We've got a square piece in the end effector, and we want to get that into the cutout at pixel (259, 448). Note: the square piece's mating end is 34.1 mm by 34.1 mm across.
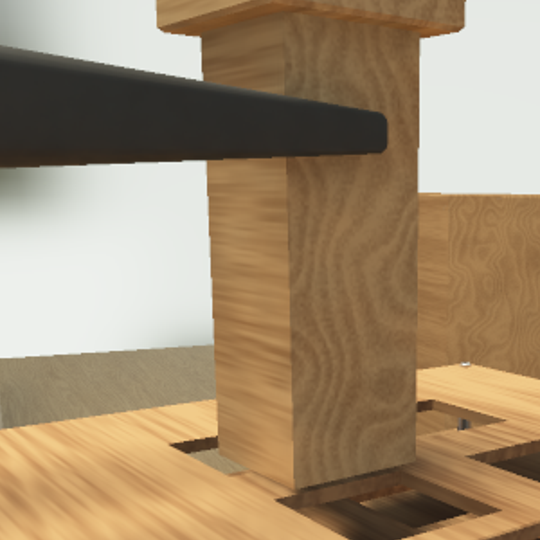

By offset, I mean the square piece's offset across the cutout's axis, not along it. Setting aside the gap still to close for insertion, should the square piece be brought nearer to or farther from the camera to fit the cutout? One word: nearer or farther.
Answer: farther
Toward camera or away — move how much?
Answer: 13.9 mm away from the camera.
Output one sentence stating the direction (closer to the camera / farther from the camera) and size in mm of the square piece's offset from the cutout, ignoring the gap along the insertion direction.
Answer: The square piece is 13.9 mm closer to the camera.
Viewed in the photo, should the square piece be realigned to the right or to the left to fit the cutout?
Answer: Left
